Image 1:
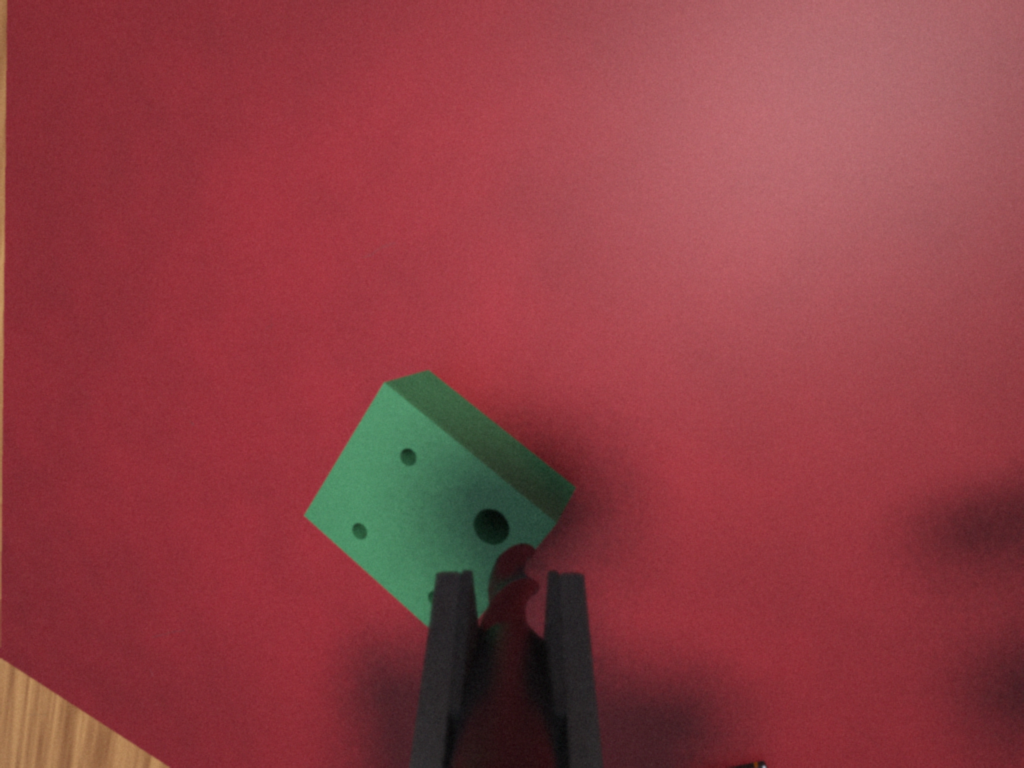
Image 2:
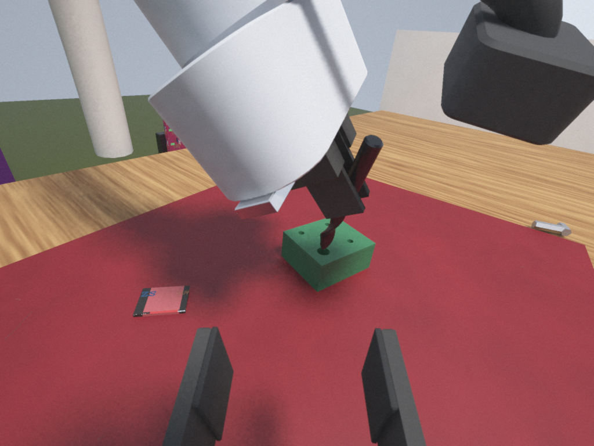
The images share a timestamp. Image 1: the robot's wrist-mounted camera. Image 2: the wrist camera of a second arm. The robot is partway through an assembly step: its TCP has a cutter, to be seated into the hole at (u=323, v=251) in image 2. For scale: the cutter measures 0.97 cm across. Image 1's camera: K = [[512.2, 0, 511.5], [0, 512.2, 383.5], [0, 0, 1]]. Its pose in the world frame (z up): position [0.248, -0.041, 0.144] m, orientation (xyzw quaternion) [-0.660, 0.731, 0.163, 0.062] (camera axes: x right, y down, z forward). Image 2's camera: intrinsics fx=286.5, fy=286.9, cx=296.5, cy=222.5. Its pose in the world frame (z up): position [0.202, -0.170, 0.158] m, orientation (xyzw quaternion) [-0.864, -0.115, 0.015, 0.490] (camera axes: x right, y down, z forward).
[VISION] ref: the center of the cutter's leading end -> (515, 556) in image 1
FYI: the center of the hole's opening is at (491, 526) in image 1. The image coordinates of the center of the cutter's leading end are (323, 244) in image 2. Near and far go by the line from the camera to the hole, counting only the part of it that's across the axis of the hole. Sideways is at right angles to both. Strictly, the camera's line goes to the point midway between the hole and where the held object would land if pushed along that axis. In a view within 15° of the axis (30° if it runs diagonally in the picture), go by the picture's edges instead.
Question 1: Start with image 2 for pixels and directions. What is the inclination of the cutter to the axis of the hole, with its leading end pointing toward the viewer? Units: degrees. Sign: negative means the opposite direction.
-18.6
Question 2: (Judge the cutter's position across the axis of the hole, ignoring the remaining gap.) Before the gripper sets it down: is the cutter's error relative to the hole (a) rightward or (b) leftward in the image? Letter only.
b
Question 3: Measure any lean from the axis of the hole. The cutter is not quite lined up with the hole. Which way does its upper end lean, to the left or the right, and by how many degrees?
To the right, 10.3°
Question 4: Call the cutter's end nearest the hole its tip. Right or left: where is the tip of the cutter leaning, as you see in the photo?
left
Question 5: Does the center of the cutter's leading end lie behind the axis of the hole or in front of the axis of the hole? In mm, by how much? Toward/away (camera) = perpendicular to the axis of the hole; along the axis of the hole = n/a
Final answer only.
in front, 11.0 mm
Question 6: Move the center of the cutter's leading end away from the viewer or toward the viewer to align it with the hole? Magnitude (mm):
away, 11.0 mm
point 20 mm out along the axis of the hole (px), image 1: (460, 564)
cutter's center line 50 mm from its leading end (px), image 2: (346, 196)
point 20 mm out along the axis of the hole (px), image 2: (327, 229)
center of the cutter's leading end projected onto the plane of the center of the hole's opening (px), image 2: (320, 259)
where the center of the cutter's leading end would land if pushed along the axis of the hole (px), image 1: (532, 530)
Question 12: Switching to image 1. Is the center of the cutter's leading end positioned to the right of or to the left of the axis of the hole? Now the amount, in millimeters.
right, 8.9 mm
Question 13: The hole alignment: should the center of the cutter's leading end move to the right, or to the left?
left
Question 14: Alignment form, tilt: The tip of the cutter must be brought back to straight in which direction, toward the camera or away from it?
The tip must be brought back 20.3° toward the camera.
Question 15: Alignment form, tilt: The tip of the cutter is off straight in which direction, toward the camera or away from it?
The tip is off straight by 20.3° away from the camera.
